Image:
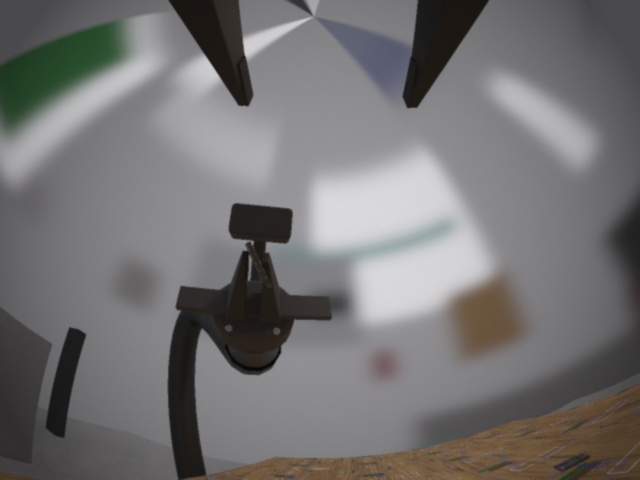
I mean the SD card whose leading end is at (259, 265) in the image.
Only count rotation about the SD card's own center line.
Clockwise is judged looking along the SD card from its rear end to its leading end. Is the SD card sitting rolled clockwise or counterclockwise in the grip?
Clockwise

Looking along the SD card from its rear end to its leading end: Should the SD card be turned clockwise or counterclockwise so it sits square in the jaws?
Counterclockwise
